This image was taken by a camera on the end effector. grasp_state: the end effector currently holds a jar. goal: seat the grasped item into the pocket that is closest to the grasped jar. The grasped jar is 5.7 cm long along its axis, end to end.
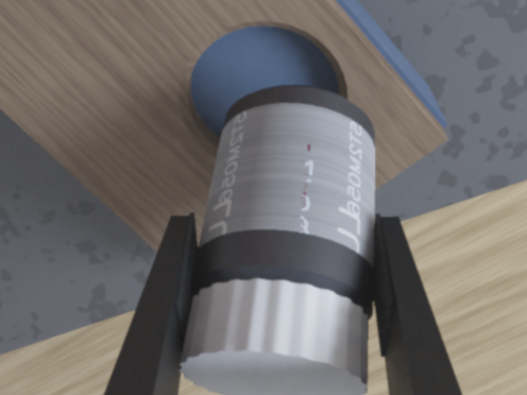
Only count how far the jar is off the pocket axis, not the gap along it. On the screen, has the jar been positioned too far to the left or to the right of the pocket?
It has been positioned too far to the right.

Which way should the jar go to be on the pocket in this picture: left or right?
left

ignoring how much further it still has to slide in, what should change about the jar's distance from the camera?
make it closer

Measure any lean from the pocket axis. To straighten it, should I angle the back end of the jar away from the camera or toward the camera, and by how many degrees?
Toward the camera, 27 degrees

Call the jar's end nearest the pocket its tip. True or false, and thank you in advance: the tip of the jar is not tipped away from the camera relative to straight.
True

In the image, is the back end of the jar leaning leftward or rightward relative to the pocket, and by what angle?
Leftward, 5°
